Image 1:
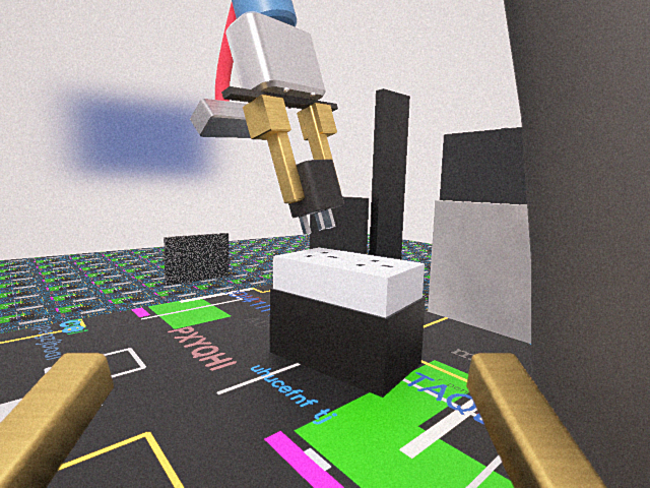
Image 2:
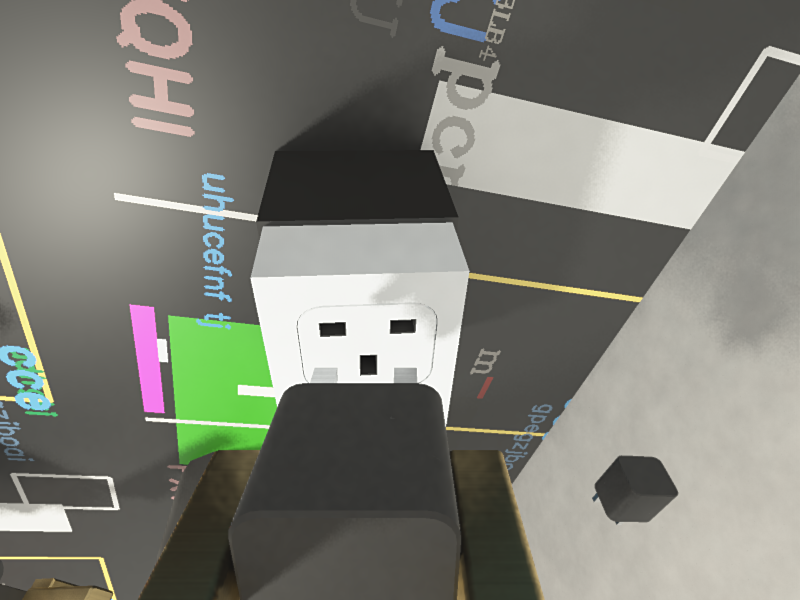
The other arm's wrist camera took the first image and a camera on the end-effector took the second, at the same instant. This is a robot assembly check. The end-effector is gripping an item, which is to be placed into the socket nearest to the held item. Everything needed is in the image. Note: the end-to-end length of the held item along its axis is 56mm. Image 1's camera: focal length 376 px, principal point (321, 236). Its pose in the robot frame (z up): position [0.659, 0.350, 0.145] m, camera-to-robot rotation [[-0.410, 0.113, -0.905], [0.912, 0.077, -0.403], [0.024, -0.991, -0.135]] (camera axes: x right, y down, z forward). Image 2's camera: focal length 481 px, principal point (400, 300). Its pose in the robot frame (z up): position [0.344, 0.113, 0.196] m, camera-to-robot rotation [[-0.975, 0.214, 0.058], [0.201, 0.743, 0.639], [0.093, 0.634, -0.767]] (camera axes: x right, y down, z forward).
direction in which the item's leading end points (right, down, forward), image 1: [0.26, 0.96, 0.04]
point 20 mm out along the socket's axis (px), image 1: (326, 232)
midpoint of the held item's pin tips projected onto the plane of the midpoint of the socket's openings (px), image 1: (323, 255)
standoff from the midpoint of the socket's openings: 22.7 mm

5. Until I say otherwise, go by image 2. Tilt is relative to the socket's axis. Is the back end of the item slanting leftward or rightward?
It slants leftward.

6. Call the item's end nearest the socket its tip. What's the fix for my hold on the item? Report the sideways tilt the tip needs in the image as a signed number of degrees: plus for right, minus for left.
-5°
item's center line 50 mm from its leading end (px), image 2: (350, 553)

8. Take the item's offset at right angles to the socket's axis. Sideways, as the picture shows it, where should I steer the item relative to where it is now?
Further right
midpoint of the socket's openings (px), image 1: (325, 255)
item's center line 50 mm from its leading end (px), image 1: (308, 172)

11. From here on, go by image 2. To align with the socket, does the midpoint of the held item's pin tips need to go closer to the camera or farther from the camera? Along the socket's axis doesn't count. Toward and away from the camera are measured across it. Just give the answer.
farther

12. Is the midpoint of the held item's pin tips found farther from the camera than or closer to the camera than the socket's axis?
closer

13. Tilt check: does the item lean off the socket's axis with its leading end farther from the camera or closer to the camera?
farther
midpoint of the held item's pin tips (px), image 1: (323, 229)
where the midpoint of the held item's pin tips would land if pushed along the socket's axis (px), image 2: (364, 345)
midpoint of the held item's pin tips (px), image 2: (366, 401)
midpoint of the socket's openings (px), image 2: (368, 349)

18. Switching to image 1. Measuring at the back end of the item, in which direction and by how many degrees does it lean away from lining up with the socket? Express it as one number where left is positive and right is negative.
+17°

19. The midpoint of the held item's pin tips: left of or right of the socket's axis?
left

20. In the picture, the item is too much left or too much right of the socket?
Too much left
